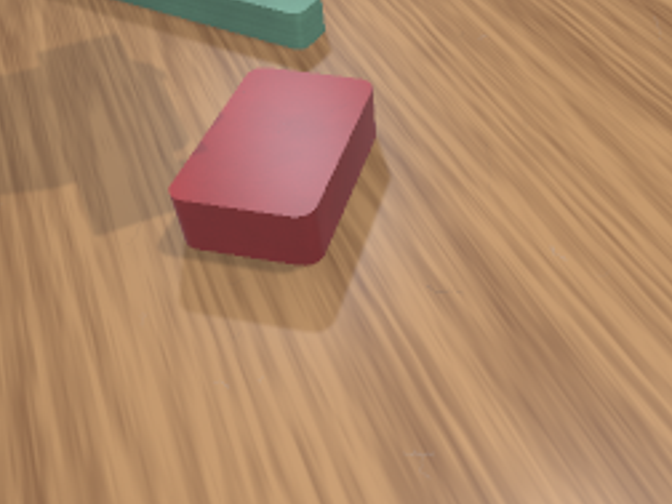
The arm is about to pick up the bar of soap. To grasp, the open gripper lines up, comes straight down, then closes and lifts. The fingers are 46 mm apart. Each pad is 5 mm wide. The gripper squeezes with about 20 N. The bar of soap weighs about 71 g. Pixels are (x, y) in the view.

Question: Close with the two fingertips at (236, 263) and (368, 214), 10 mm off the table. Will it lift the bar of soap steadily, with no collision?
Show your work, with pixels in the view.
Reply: Way in: clear.
The fingers overlap it by 13 mm from their tips.
They meet a corner or a slope.
That's too steep for friction to hold.
Answer: No.
